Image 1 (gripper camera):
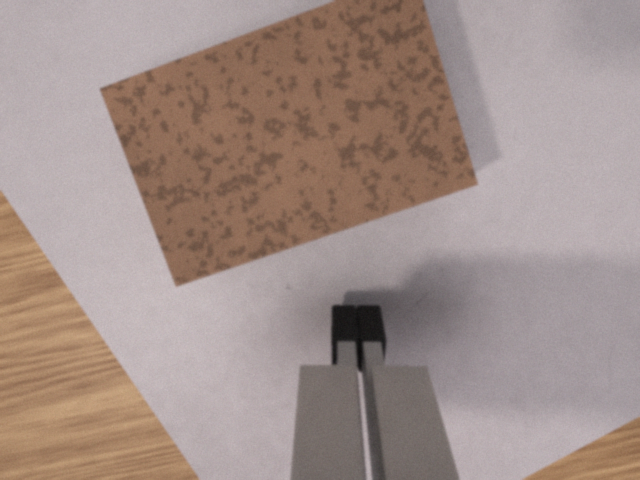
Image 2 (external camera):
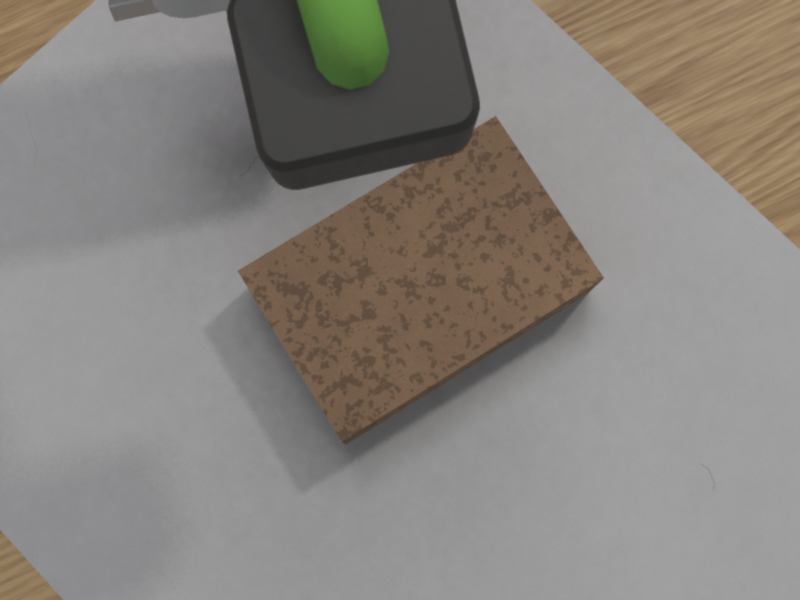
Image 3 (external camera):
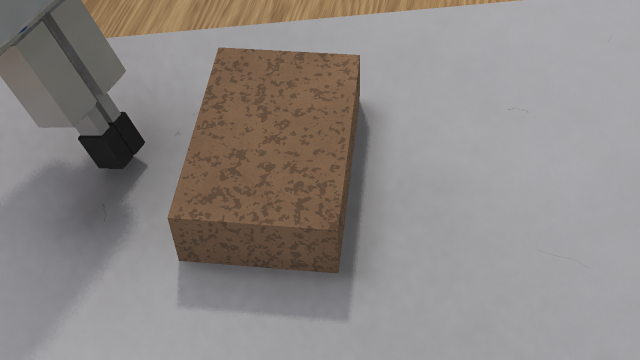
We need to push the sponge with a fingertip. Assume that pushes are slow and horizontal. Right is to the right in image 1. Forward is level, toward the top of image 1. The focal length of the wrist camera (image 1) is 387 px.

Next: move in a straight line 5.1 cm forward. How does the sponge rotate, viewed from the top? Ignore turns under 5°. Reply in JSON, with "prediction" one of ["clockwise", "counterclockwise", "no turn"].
{"prediction": "counterclockwise"}
